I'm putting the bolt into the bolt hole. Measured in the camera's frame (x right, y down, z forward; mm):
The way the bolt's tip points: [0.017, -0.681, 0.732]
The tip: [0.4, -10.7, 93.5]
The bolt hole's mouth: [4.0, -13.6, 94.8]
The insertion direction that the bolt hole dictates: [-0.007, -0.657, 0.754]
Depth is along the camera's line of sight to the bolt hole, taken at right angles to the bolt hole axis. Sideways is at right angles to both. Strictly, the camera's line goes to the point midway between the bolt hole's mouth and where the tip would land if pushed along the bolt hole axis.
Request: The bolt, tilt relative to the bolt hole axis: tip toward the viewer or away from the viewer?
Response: toward
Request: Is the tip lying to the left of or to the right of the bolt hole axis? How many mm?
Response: left, 3.7 mm
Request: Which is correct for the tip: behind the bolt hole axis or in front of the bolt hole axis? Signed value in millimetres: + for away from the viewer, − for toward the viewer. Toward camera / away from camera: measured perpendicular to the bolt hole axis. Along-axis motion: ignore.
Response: 1.2
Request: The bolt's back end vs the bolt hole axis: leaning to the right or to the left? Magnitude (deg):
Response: left, 1 deg
